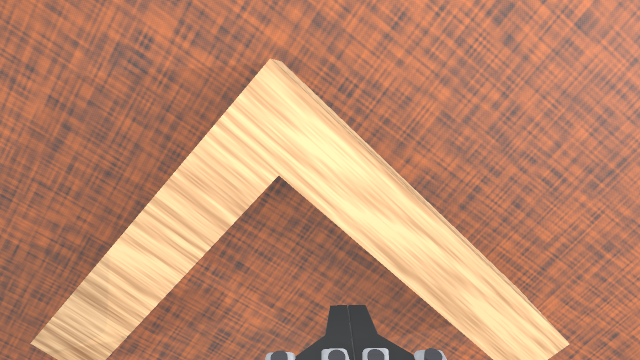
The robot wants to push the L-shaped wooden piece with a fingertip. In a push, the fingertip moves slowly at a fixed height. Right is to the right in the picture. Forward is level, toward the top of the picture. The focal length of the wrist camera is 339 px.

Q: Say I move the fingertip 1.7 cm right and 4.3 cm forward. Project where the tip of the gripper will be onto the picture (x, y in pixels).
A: [408, 204]

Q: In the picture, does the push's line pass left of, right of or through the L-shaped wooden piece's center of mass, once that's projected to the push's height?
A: Right of it

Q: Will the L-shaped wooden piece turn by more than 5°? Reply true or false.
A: true

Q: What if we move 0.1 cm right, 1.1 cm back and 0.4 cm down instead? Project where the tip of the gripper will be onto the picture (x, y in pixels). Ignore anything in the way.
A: [348, 338]
